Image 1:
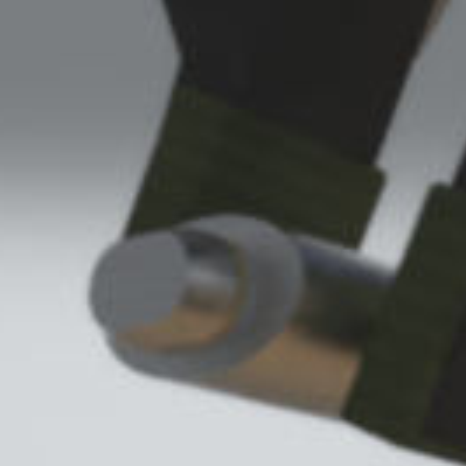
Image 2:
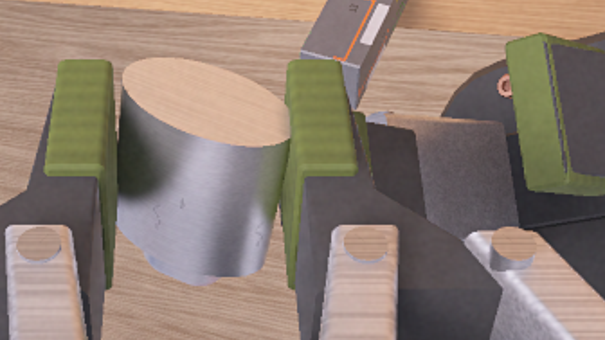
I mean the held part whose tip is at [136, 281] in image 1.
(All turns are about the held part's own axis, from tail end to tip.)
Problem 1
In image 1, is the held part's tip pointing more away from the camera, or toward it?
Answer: Toward
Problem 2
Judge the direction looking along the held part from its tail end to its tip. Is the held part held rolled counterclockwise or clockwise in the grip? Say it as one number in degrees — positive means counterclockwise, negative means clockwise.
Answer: -23.9
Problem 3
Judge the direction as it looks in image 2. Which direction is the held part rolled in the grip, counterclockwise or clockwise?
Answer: Clockwise
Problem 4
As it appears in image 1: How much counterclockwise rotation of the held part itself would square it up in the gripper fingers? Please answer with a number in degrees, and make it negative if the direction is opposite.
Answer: -23.9
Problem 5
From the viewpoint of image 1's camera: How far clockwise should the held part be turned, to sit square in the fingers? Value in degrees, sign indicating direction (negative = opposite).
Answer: 23.9
